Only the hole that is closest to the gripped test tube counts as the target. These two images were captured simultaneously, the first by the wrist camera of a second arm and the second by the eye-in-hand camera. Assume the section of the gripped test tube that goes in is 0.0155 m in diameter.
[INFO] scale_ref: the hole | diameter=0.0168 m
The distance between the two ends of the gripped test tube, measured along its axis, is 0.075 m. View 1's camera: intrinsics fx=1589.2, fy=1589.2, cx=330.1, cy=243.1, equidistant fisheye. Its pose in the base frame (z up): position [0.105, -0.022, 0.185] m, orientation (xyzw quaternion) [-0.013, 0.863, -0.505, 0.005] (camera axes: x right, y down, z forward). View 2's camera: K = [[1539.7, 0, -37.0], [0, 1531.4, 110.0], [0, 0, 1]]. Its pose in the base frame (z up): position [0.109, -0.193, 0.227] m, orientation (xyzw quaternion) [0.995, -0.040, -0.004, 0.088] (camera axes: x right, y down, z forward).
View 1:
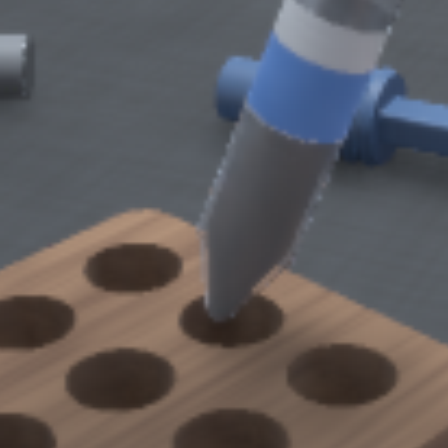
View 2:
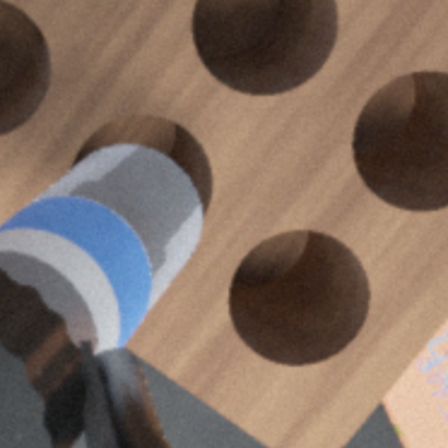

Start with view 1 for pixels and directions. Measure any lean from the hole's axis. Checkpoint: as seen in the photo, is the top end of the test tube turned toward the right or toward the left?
right
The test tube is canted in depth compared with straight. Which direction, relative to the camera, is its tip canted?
Away from the camera
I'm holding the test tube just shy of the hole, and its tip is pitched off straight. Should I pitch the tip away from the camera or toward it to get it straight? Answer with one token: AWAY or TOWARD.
TOWARD
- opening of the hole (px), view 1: (231,318)
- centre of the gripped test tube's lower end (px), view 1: (217,313)
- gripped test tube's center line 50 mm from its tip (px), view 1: (328,37)
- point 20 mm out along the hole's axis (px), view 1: (227,206)
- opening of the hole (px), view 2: (140,185)
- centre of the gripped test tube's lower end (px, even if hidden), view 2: (160,184)
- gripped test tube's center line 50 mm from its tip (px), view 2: (27,320)
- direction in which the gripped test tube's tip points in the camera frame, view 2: [0.35, -0.19, 0.92]
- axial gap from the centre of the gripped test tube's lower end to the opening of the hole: 1 mm
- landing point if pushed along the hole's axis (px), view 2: (159,182)
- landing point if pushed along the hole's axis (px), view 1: (217,318)
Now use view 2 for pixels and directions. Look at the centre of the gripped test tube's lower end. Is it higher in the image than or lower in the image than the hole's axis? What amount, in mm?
0 mm
